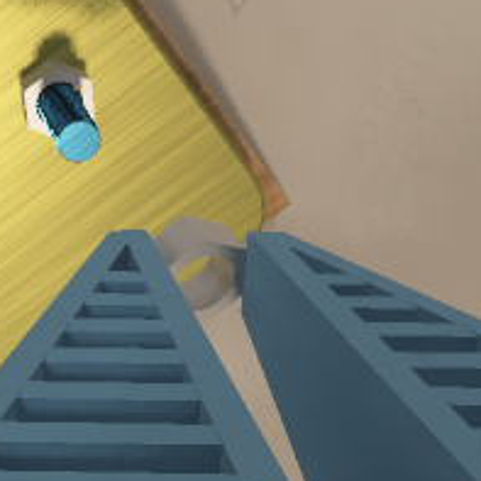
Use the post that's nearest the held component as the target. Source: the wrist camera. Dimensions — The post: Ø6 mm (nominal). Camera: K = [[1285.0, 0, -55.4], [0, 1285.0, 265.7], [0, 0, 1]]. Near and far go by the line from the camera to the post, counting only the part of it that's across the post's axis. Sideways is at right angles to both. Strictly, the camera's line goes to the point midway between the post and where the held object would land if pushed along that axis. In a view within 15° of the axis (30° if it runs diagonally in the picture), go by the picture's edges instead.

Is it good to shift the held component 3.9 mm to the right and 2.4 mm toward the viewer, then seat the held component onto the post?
No. That move goes the wrong way. Tilt the held component's back end 6° to the left and 14° toward the viewer, pivoting on its leading end. Shift the held component 3.9 mm to the left and 2.4 mm toward the viewer. Then guide it straight on.
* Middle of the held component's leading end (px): (181, 256)
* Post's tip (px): (79, 142)
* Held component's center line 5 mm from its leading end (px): (202, 283)
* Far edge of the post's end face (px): (89, 159)
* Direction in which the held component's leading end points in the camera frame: [-0.28, -0.55, 0.79]
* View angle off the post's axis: 22°
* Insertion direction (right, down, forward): [-0.08, -0.42, 0.90]
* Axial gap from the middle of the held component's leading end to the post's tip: 36.6 mm
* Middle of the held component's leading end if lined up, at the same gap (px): (139, 257)
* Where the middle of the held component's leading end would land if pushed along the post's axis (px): (113, 142)
